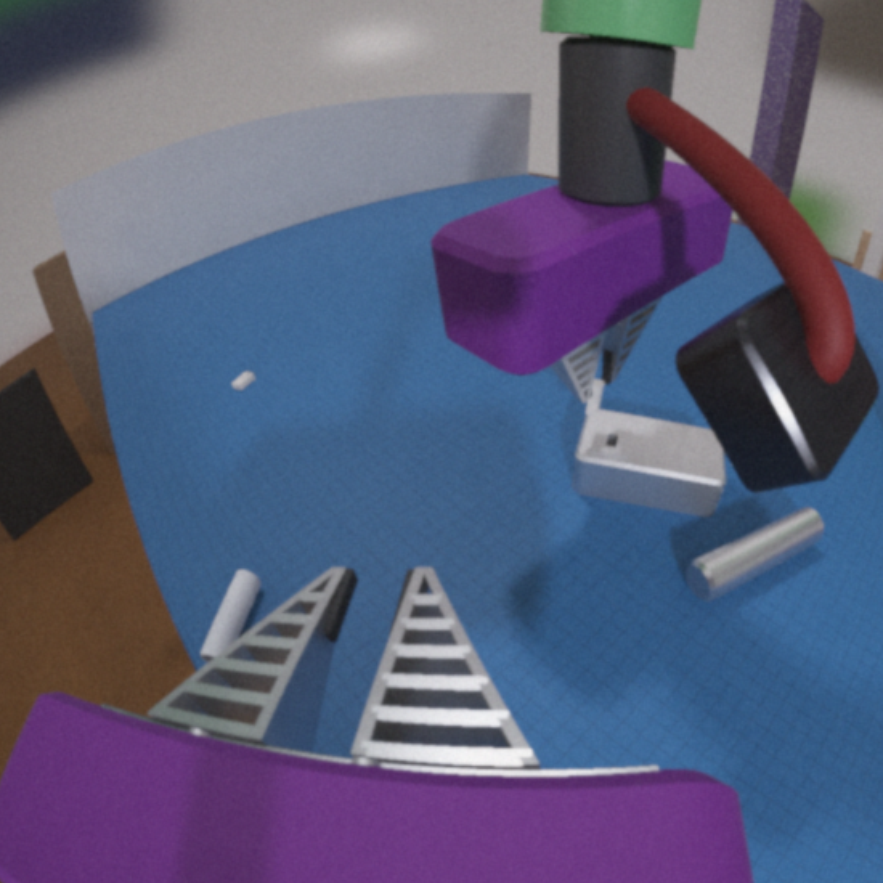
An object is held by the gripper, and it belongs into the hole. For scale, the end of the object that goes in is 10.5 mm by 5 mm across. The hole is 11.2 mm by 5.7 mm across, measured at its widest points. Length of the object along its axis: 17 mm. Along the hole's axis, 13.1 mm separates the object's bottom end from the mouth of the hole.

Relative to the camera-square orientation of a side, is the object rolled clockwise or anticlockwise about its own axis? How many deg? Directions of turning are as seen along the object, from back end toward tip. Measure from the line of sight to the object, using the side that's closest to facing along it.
Unclear from this view: probably between 28.0° clockwise and 4.0° anticlockwise. A closer look or another angle would help.
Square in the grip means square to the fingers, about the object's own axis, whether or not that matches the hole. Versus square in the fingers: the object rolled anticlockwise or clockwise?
Anticlockwise
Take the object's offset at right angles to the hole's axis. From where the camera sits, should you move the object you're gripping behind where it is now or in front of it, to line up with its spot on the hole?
In front
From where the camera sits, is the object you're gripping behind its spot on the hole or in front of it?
Behind
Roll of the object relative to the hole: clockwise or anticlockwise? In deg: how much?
Can't tell exactly from this view: somewhere between 17.0° clockwise and 15.0° anticlockwise. A closer look or another angle would help.
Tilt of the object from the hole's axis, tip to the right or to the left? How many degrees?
3.4° left
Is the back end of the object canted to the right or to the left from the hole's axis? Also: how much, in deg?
3.4° right
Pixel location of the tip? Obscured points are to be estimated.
(592, 412)
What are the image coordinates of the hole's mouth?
(612, 440)
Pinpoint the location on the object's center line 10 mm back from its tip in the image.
(595, 394)
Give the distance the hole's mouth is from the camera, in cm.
27.2 cm
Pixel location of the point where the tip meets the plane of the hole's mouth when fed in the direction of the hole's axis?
(590, 432)
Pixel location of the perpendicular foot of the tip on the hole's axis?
(615, 420)
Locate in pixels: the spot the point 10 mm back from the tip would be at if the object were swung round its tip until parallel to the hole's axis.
(594, 397)
